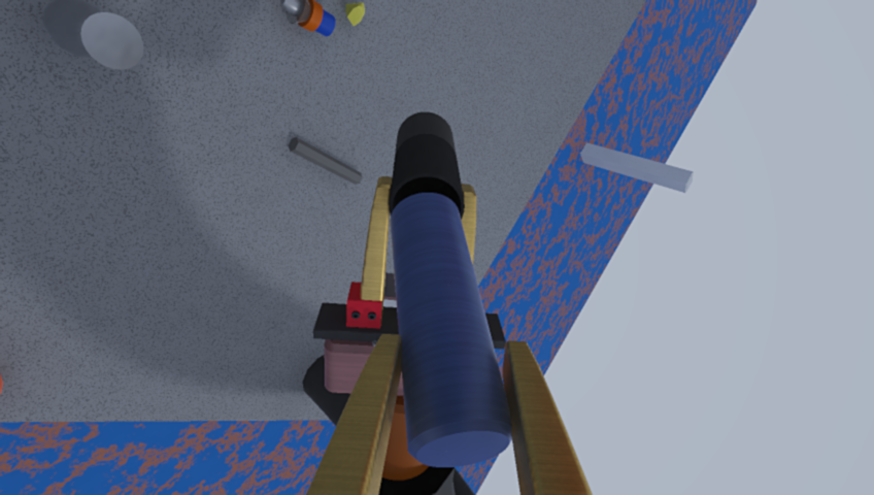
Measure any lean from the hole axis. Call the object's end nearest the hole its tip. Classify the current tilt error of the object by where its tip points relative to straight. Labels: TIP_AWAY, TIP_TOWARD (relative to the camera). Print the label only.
TIP_TOWARD
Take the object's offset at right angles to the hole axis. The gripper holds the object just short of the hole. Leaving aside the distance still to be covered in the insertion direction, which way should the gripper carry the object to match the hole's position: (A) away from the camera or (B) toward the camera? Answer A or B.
B
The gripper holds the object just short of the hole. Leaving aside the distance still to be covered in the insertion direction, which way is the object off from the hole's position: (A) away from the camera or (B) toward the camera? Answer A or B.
A
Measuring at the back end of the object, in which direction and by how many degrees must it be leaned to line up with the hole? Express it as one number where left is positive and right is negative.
+5°
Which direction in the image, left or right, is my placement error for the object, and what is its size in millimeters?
Left, 1.1 mm
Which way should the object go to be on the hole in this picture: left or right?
right
